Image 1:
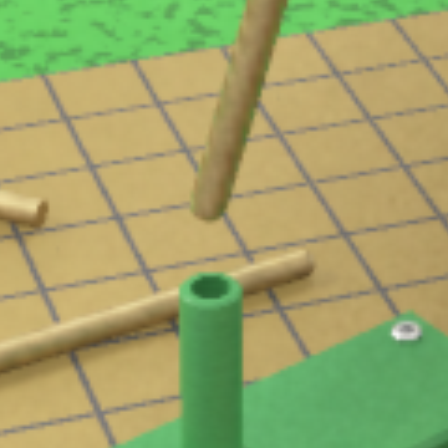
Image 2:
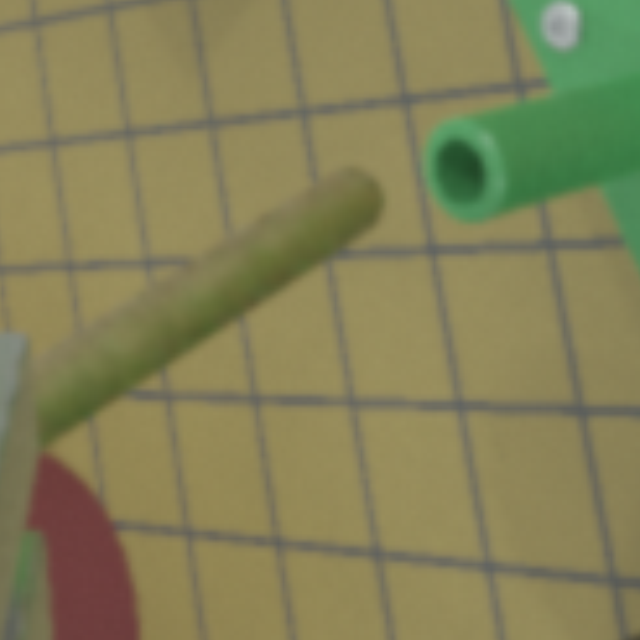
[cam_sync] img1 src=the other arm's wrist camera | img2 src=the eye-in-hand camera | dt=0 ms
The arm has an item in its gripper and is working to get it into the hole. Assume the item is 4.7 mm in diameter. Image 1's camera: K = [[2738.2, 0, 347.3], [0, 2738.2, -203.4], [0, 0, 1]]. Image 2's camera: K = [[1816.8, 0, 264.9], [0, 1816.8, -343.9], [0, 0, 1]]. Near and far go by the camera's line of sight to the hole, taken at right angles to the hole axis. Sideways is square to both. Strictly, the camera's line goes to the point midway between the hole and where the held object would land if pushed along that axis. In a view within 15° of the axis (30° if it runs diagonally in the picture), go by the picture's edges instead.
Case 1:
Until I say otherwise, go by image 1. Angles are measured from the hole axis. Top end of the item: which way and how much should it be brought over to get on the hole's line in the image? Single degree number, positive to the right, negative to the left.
-14°

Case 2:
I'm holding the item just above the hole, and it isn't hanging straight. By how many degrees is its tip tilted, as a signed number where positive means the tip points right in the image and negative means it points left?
-14°

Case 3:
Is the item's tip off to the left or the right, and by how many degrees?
The left, 14°

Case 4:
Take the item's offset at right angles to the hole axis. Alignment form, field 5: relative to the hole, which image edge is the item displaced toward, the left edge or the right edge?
Left edge

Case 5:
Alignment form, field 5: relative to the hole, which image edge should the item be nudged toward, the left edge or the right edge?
Right edge

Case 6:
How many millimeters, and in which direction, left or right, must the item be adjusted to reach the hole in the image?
0.7 mm, right
